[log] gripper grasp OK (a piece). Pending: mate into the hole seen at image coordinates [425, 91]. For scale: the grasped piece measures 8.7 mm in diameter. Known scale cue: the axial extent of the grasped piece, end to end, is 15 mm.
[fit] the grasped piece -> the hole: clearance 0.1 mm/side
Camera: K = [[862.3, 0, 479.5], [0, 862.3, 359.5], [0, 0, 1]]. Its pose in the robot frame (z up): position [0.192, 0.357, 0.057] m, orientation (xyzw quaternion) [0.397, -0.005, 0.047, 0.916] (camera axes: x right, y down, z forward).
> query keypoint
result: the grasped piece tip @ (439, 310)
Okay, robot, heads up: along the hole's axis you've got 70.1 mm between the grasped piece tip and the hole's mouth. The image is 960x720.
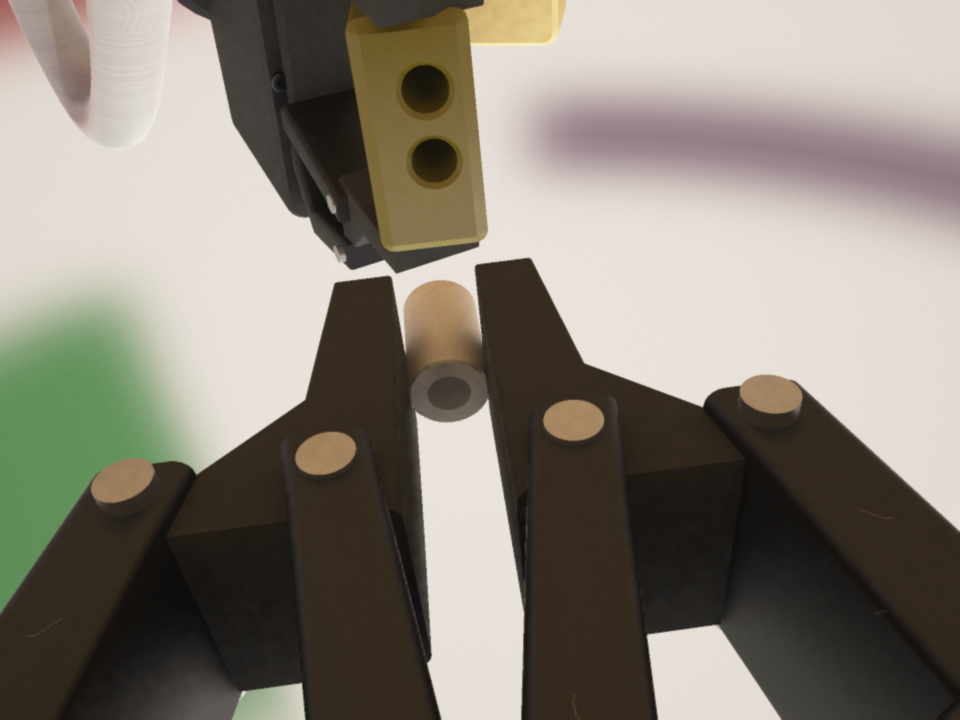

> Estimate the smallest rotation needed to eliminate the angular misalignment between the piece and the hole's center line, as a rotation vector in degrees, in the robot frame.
[-4, 0, 1]
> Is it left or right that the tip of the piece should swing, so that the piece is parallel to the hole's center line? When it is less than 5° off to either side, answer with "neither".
neither
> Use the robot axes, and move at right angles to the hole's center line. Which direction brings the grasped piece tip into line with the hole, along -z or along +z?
-z
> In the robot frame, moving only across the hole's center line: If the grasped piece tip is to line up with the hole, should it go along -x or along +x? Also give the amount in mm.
+x, 0.3 mm
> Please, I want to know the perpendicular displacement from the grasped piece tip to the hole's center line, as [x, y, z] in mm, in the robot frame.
[0.3, -0.8, -5.1]
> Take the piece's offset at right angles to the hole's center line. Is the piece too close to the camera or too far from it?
Too far
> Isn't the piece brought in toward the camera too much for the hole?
No
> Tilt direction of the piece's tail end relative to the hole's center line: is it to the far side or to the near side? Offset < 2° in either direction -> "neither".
far side
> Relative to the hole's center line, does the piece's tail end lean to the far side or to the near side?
far side
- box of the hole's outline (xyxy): [401, 66, 449, 115]
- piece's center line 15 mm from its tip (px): (448, 390)
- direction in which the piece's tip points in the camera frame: [-0.10, -0.61, 0.79]
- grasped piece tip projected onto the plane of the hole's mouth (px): (426, 118)
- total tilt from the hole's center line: 4°
